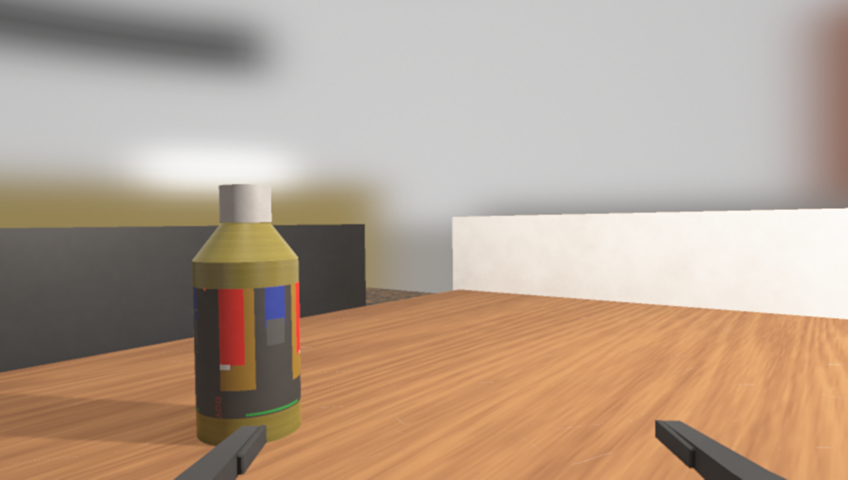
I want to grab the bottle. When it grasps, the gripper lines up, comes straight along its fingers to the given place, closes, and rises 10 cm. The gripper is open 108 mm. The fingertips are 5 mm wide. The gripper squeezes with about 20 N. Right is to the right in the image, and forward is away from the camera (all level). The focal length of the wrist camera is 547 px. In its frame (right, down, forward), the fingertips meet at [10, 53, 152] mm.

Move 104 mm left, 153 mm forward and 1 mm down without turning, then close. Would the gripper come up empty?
No

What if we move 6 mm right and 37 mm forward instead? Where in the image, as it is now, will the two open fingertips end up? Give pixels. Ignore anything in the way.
[315, 392] and [627, 388]

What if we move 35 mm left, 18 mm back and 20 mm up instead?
[100, 383] and [542, 377]

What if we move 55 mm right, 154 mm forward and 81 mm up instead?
[442, 182] and [636, 180]

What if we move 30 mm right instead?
[374, 432] and [762, 426]

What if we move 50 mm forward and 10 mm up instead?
[305, 354] and [597, 351]

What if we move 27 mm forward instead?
[290, 401] and [619, 397]
